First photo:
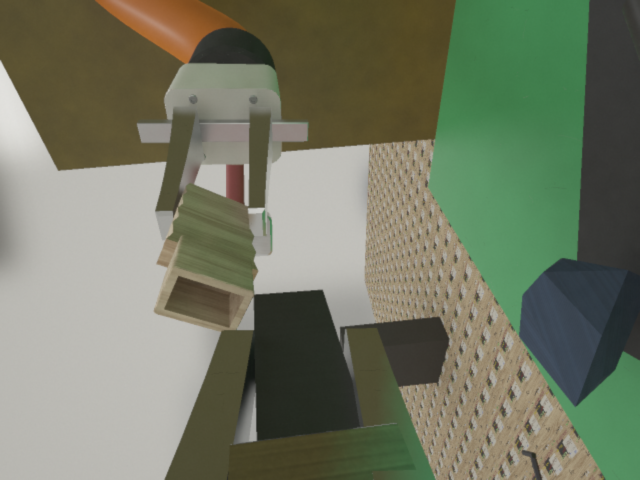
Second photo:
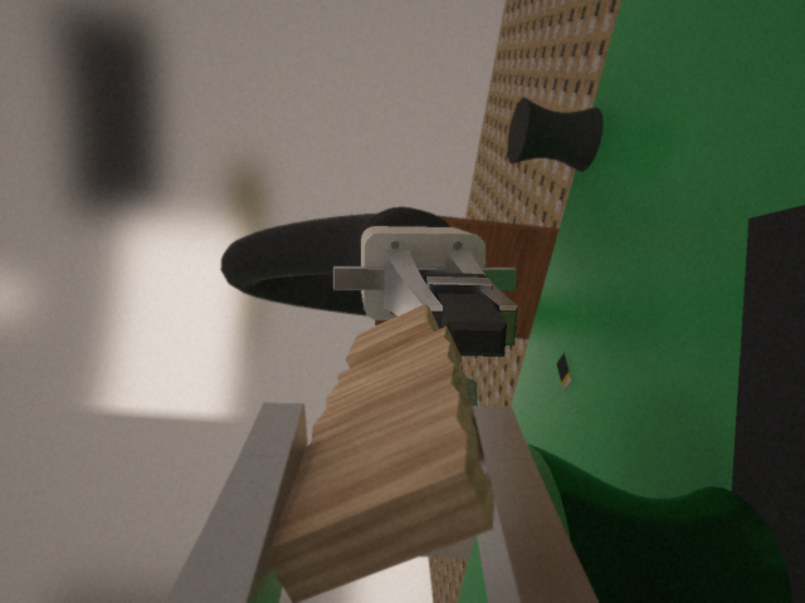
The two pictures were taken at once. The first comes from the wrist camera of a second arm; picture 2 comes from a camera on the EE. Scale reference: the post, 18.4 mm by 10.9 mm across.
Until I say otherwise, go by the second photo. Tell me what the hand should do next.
Twist the held piece 27° clockwise, as seen from its tail end. Shift the held piece 21.8 mm to the right and 6.2 mm further from the camera. Then slide it straight on.

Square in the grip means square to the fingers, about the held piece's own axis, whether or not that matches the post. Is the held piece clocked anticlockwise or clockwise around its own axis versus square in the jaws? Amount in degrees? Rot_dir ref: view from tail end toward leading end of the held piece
27° anticlockwise
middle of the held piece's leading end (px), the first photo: [204, 302]
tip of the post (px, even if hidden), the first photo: [288, 304]
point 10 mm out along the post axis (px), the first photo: [285, 285]
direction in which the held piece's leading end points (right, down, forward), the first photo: [0.20, 0.41, -0.89]
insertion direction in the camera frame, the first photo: [0.16, 0.42, -0.89]
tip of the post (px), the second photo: [476, 341]
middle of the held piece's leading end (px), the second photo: [402, 342]
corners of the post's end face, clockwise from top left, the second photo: [453, 329], [501, 330], [499, 352], [452, 351]
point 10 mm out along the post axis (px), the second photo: [482, 351]
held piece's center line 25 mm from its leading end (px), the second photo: [398, 372]
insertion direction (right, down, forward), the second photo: [0.01, -0.22, 0.98]
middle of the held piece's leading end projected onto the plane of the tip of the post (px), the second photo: [402, 338]
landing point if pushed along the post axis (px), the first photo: [203, 312]
